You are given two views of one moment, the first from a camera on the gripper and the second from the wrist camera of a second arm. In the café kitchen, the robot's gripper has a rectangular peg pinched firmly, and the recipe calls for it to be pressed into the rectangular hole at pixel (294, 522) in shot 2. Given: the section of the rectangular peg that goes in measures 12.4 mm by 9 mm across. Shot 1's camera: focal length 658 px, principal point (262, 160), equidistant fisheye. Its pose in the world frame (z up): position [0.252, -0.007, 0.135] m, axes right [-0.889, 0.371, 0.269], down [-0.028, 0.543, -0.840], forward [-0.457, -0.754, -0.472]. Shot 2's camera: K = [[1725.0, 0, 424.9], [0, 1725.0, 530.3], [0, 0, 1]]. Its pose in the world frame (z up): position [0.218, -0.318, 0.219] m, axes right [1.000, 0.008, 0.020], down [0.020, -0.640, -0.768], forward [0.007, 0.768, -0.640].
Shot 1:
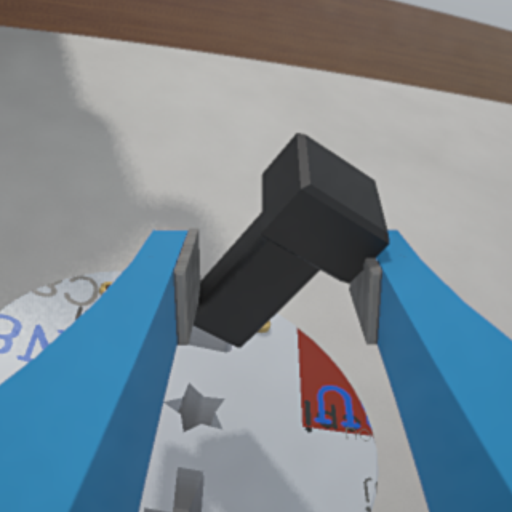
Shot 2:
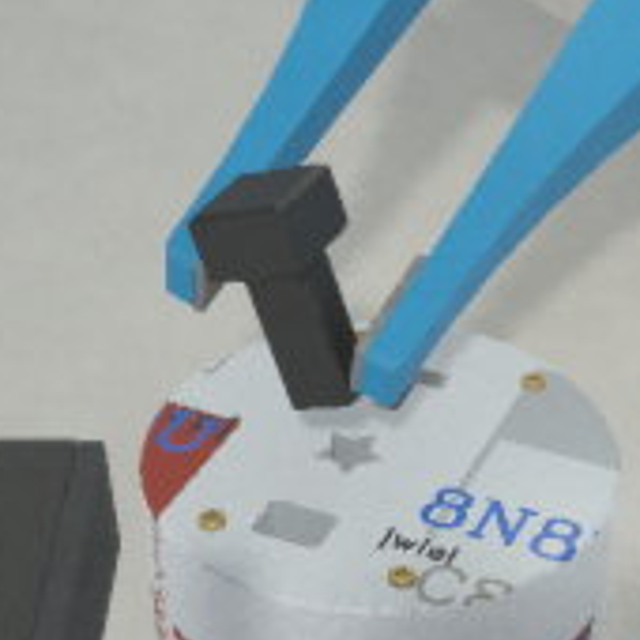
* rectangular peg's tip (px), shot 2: (332, 394)
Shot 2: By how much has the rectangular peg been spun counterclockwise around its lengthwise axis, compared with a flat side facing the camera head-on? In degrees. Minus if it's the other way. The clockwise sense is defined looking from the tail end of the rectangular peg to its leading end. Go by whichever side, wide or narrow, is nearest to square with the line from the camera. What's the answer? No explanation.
-35.8
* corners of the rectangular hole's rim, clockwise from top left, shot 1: (177, 311), (233, 323), (231, 353), (173, 341)
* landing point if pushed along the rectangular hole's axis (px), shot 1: (196, 378)
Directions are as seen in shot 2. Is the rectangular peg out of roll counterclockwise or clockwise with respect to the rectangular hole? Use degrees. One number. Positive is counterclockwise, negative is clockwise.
0.0
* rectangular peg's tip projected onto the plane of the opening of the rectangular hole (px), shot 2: (333, 477)
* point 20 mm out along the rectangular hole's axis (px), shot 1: (226, 263)
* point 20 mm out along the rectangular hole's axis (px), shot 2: (291, 426)
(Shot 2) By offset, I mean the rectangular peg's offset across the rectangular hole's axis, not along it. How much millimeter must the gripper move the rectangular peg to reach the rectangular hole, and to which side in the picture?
7 mm to the left
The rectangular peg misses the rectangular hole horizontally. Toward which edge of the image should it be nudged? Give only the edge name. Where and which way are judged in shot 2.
left
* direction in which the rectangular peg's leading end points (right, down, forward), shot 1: [-0.58, 0.70, 0.41]
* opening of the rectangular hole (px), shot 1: (204, 332)
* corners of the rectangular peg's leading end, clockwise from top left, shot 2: (313, 383), (375, 378), (352, 406), (289, 410)
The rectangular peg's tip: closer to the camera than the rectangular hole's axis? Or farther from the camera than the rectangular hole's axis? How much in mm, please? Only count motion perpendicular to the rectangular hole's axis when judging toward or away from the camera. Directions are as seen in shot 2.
farther, 12 mm
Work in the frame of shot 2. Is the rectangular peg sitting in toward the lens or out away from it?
out
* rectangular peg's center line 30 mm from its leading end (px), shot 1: (317, 212)
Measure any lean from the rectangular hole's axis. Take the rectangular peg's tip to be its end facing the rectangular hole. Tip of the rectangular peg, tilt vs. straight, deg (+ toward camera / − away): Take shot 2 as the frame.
10.4°
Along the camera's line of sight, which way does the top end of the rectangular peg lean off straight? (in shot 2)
Away from the camera
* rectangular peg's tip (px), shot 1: (216, 319)
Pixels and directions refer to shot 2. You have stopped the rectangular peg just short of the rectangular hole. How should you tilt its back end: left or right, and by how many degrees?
Right, 17.4°
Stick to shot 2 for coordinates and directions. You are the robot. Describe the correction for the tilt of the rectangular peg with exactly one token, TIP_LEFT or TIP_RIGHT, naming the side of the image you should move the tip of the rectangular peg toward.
TIP_LEFT
